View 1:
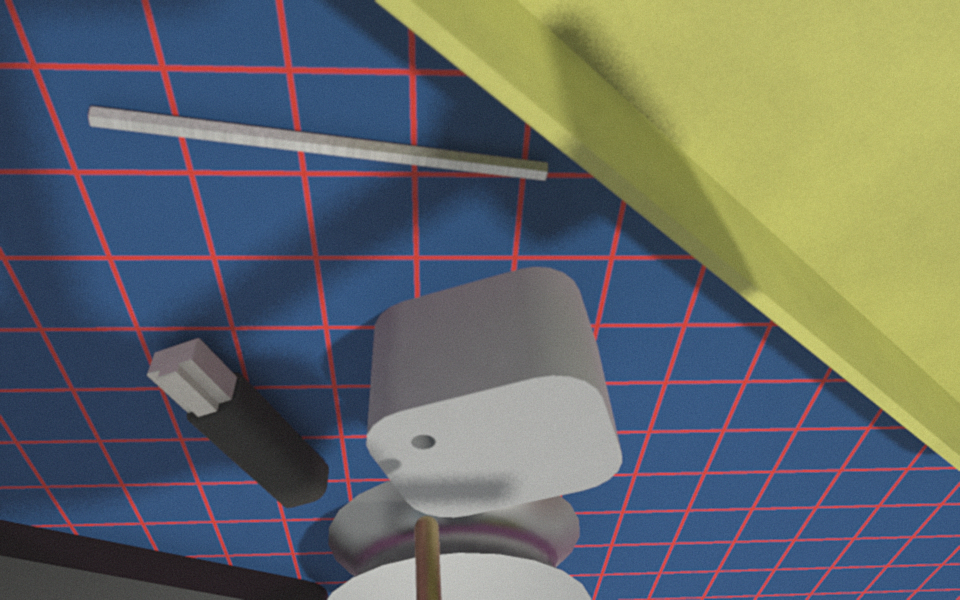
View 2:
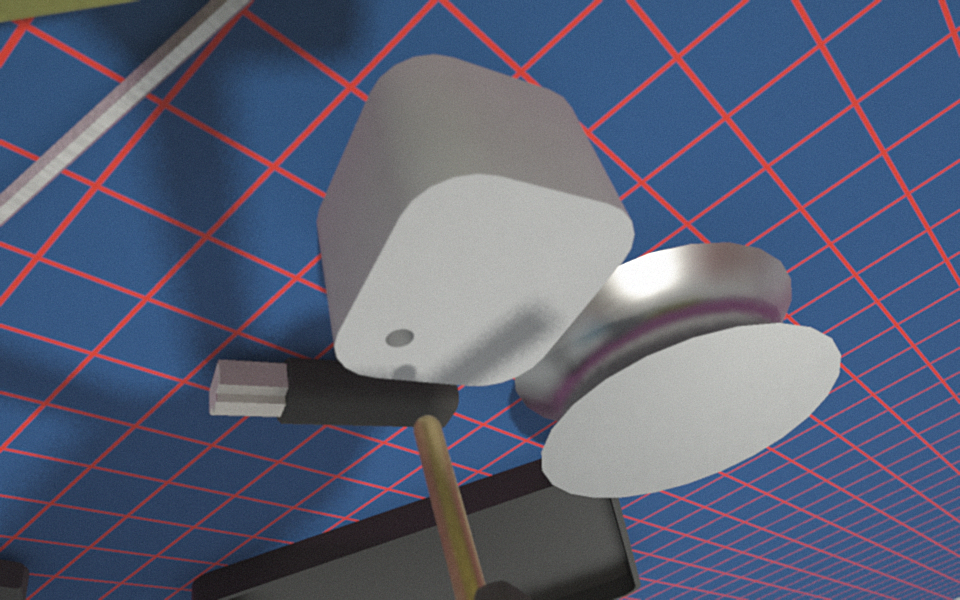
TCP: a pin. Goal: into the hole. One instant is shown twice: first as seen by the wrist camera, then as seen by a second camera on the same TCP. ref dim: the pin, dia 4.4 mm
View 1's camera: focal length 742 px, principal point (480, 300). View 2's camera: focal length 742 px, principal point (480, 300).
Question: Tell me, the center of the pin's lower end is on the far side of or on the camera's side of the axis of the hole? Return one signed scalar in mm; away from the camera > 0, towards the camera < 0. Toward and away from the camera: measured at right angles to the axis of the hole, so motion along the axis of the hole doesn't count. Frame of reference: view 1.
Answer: 1.2

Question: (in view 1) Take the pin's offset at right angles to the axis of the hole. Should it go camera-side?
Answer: Yes.

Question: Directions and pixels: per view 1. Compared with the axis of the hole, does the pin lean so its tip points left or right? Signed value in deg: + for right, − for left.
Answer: -2

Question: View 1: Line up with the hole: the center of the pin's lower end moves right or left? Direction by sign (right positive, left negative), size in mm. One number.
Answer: -0.6

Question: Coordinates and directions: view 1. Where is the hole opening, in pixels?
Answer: (423, 442)

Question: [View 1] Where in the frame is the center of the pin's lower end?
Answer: (426, 517)

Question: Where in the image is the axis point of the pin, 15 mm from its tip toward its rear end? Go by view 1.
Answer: (428, 596)

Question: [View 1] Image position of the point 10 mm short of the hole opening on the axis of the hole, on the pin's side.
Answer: (423, 485)

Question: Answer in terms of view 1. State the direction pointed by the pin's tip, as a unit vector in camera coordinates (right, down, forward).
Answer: [-0.08, -0.70, 0.71]

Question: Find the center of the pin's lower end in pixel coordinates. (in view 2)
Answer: (424, 418)

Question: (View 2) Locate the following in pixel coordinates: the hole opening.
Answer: (399, 338)

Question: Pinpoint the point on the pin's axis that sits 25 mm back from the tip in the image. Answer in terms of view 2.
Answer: (465, 570)

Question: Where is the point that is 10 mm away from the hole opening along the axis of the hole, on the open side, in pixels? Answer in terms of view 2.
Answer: (410, 386)

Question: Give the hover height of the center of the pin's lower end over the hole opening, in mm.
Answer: 16.0 mm

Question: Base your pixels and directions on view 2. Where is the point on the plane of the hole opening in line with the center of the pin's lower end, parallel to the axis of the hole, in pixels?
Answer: (406, 338)

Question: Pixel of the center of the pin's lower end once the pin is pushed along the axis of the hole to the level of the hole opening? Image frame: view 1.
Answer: (426, 445)

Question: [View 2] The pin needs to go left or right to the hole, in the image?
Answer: Left

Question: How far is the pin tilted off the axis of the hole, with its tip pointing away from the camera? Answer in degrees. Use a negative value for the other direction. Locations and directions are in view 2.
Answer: 0
